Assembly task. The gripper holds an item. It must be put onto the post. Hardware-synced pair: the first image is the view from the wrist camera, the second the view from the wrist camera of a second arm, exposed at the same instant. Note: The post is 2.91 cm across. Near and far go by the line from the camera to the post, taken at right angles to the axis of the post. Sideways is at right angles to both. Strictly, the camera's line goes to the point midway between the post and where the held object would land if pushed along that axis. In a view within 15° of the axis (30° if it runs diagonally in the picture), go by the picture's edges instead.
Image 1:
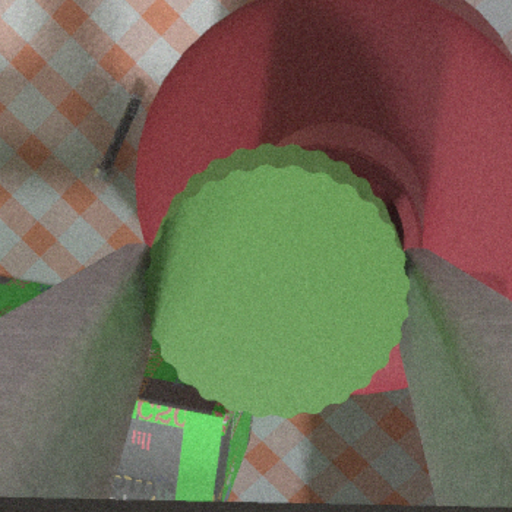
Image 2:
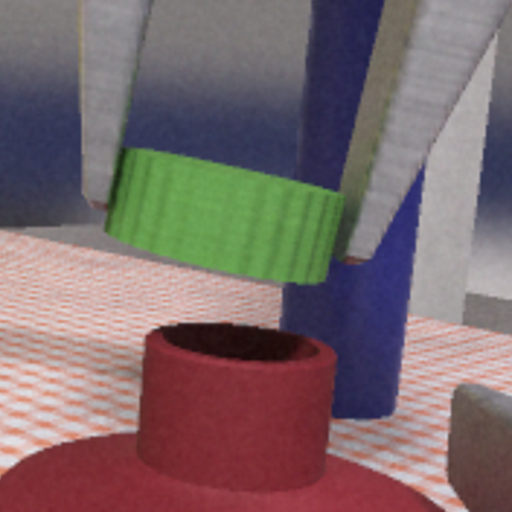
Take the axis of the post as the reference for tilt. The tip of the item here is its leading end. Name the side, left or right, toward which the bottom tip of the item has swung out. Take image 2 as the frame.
left
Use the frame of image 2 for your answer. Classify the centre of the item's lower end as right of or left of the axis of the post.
left
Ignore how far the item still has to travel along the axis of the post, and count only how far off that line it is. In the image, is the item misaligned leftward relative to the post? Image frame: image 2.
Yes
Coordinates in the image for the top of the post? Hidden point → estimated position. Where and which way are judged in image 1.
(324, 239)
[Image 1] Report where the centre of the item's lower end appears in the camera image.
(276, 263)
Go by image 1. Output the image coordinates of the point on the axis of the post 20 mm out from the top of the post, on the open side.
(308, 282)
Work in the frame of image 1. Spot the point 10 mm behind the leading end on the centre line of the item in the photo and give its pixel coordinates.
(276, 287)
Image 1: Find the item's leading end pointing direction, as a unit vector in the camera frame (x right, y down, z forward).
[0.02, -0.20, 0.98]
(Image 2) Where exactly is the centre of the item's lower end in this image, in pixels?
(213, 253)
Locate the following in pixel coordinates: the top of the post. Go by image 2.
(240, 342)
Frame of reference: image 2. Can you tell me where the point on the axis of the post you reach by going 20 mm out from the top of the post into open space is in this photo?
(252, 211)
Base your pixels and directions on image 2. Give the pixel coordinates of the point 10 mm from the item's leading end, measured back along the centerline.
(228, 188)
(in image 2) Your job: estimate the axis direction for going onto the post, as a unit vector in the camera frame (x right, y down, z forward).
[-0.07, 0.99, 0.15]
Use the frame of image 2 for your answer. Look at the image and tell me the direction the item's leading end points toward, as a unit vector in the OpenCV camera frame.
[-0.21, 0.97, 0.16]
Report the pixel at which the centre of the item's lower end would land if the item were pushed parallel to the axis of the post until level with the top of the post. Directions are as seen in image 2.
(205, 339)
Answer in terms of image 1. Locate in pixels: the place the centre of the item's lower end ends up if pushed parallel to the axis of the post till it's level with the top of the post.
(289, 236)
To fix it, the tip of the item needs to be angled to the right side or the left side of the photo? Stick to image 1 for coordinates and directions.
It needs to be angled to the right side.
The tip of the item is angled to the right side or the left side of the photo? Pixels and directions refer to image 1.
It is angled to the left side.
